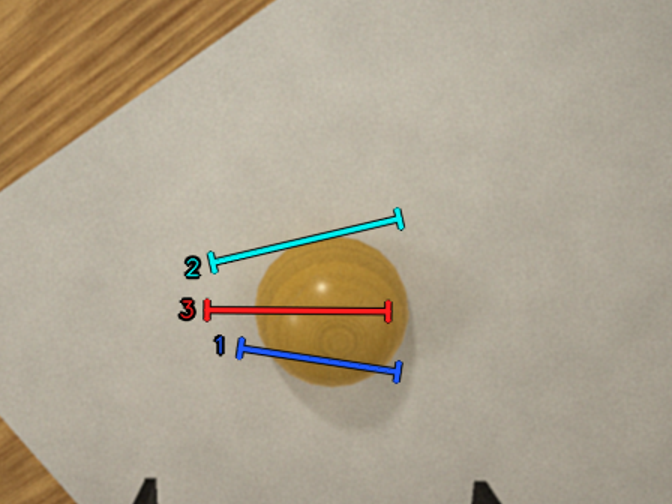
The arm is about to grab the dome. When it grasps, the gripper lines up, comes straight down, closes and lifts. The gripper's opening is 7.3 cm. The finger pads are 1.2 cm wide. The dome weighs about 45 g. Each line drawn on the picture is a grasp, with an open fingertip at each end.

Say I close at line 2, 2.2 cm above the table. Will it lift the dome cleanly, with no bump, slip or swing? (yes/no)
no
